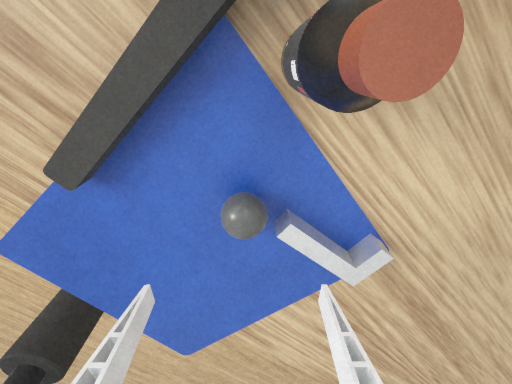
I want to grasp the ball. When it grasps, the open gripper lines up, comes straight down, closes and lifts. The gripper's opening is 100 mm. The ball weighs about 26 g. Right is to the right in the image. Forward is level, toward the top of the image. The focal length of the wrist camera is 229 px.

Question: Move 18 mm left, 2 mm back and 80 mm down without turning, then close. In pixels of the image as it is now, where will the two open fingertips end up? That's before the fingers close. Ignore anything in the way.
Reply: (167, 218) and (277, 218)

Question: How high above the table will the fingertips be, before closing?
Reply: 26 mm

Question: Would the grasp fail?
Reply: No.
